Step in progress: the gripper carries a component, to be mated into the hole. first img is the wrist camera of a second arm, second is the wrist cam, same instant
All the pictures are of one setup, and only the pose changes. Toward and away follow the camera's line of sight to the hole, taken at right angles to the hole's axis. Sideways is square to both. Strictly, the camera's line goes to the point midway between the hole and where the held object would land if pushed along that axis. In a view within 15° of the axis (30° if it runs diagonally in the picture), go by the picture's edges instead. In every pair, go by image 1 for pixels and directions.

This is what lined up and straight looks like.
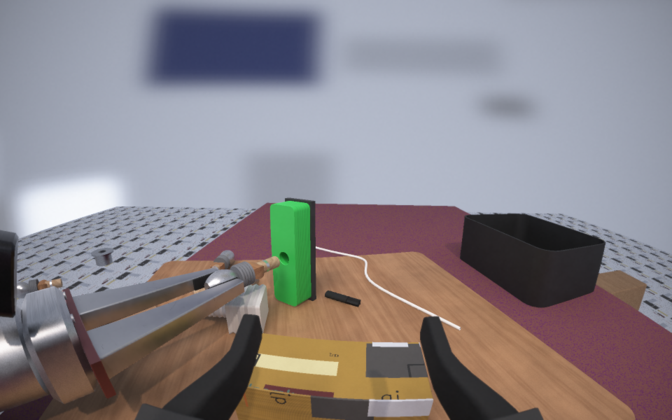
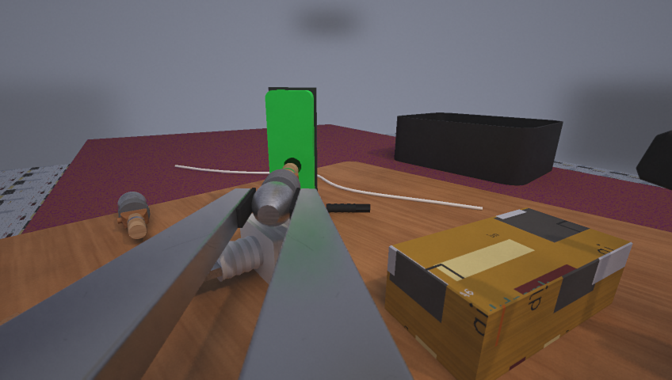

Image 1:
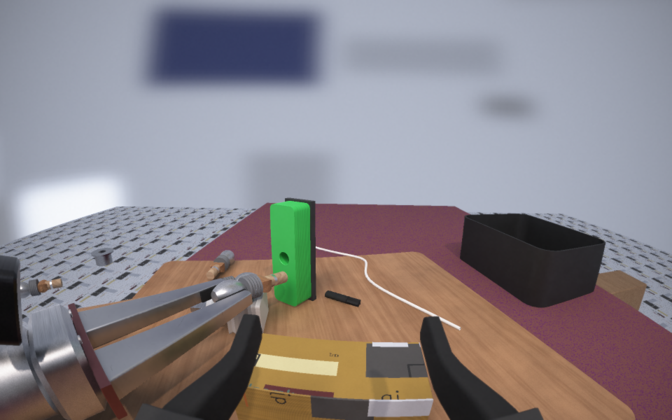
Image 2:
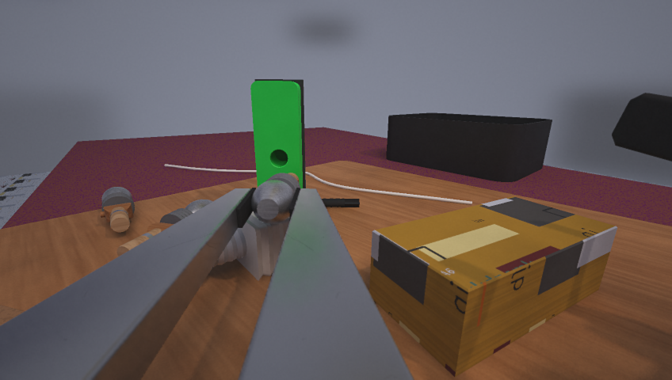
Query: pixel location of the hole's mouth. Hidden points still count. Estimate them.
(283, 258)

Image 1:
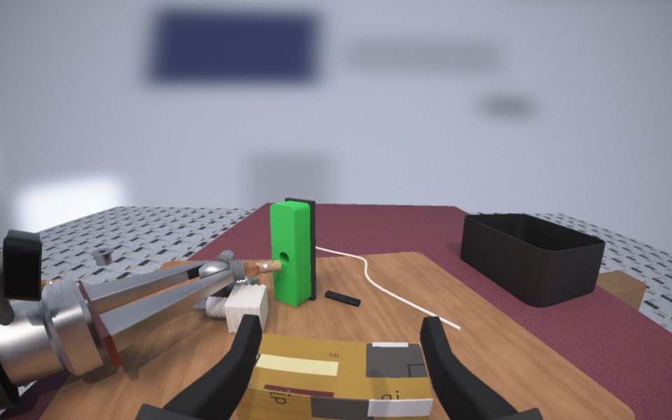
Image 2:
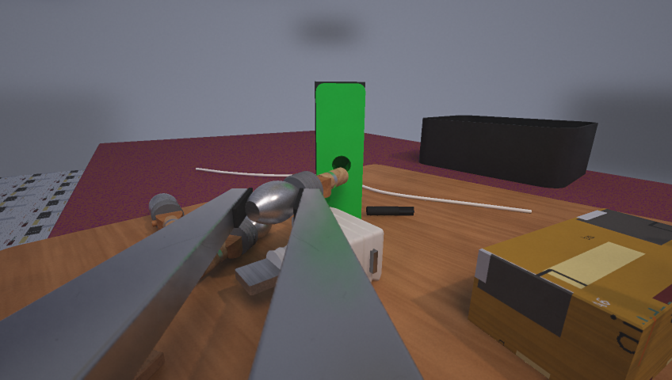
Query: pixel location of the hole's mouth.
(283, 258)

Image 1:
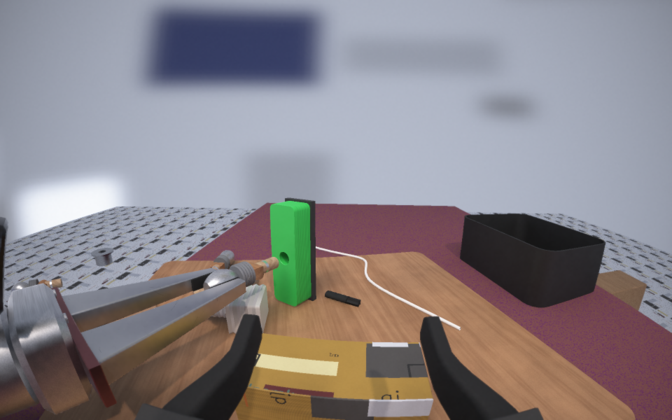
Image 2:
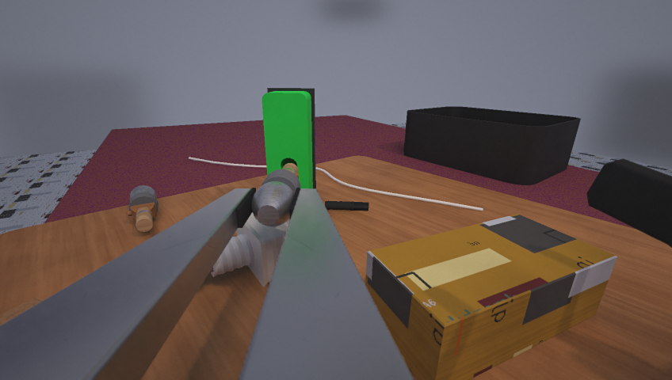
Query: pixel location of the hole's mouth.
(283, 258)

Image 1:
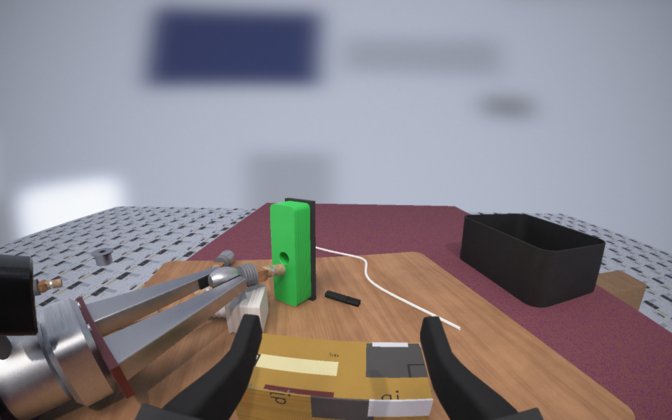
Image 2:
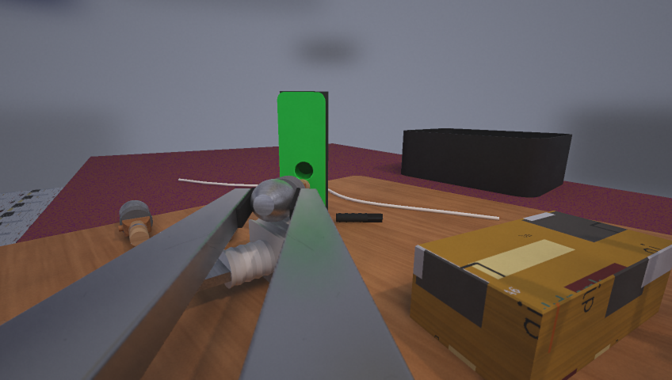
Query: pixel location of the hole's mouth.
(283, 258)
